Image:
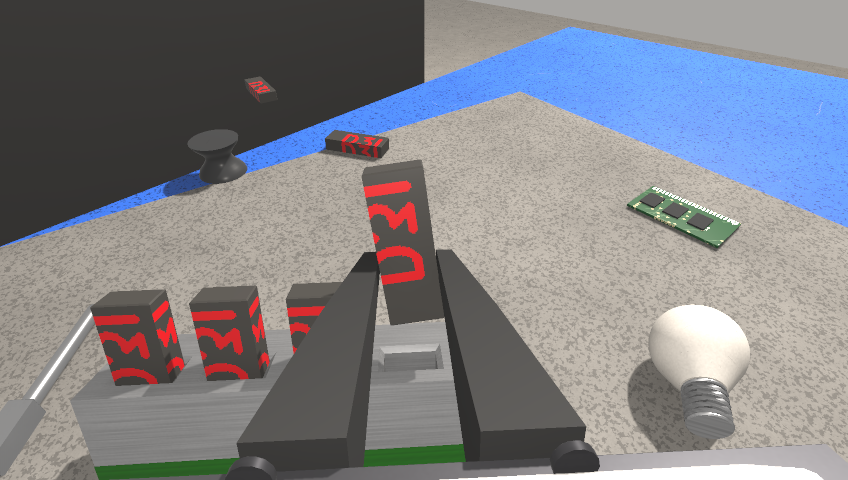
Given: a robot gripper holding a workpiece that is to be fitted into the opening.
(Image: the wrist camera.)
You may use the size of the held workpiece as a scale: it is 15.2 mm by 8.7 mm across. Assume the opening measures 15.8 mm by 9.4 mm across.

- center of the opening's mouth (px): (410, 357)
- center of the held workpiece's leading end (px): (417, 314)
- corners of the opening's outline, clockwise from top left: (384, 349), (435, 346), (438, 365), (383, 368)
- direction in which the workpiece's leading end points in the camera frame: [0.14, 0.92, 0.37]
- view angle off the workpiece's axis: 59°
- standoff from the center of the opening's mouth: 14.7 mm
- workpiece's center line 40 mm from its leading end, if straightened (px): (413, 177)
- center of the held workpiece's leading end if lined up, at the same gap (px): (408, 314)
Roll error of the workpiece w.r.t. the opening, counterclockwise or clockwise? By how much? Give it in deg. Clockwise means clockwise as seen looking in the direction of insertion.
clockwise, 1°
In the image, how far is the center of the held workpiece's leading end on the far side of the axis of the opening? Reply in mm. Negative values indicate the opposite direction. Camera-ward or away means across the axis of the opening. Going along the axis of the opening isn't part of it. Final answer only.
-0.2
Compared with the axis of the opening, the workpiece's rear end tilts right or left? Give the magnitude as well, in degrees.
left, 7°
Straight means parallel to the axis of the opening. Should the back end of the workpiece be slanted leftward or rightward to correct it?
It should be slanted rightward.
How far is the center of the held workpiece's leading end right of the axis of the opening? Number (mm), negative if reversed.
2.4
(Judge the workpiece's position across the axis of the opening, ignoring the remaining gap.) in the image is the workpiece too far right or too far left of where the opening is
too far right
